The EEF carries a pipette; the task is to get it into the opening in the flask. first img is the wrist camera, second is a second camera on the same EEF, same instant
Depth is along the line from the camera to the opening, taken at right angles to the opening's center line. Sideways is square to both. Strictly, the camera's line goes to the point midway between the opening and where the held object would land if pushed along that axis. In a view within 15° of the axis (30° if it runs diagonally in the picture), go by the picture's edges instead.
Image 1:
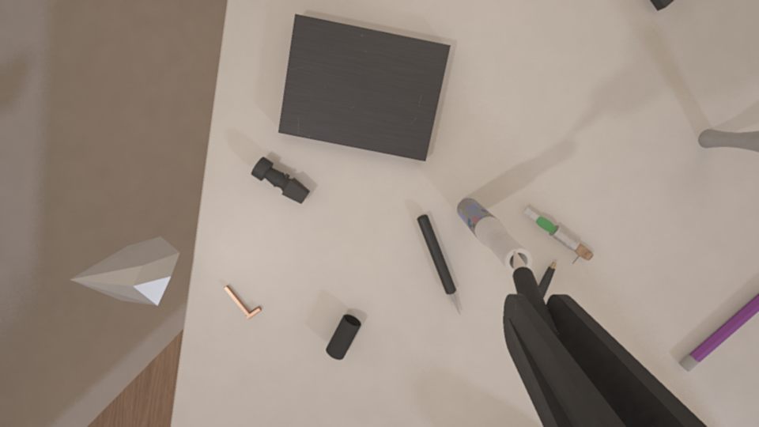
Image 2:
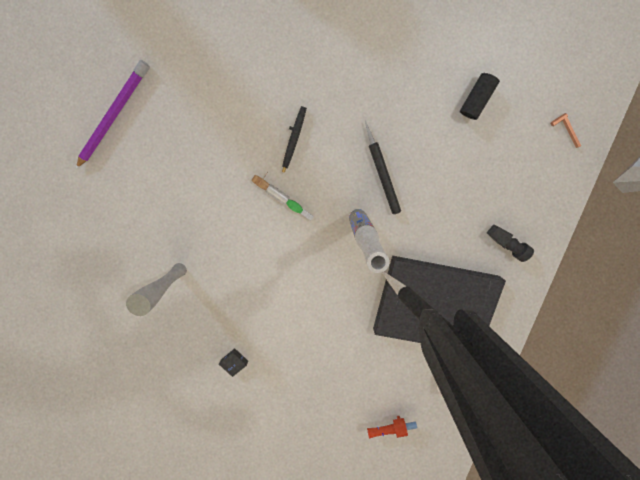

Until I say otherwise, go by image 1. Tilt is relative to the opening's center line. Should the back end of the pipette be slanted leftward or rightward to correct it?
It should be slanted rightward.
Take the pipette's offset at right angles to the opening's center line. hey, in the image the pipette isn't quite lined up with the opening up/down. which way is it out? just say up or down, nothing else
up
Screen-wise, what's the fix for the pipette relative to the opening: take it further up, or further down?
Take it further down on the screen.
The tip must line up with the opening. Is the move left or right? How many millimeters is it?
3.3 mm right
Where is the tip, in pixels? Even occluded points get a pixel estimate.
(514, 251)
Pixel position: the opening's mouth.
(518, 261)
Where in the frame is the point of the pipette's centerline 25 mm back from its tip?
(520, 267)
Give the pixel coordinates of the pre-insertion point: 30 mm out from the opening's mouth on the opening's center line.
(537, 281)
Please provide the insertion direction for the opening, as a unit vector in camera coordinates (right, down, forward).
[0.01, -0.20, 0.98]
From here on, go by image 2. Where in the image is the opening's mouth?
(378, 262)
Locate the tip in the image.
(383, 272)
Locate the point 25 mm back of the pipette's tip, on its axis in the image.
(397, 286)
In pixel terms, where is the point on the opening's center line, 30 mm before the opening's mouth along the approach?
(385, 279)
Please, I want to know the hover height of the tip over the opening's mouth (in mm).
2.4
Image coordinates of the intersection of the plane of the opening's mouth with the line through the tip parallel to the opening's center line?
(382, 271)
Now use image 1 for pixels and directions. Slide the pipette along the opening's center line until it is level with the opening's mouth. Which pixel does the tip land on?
(513, 250)
